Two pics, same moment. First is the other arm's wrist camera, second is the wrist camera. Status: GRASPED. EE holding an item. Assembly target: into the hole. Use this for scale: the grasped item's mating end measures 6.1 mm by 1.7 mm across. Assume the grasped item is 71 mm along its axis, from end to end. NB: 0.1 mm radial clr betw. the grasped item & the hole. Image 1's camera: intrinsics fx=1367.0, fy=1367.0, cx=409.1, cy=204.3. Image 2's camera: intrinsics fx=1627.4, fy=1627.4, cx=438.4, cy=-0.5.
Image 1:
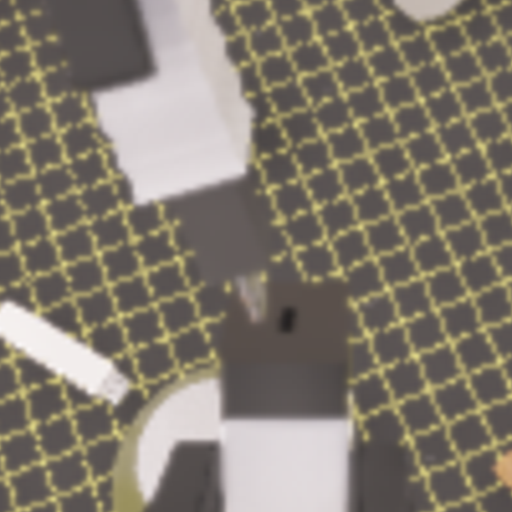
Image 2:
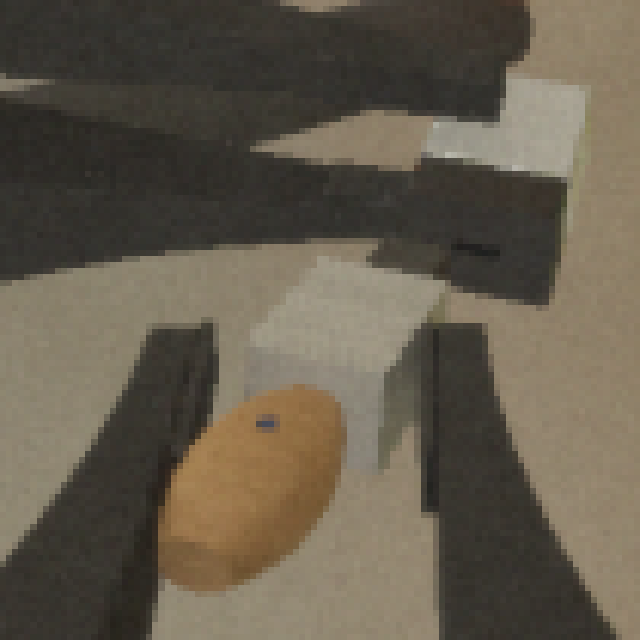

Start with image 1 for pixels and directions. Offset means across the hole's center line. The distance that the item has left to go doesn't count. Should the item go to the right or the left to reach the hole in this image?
The right

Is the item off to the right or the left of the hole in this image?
The left

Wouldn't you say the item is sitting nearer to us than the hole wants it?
Yes

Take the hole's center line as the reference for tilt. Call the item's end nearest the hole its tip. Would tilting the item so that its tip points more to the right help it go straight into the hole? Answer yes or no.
no
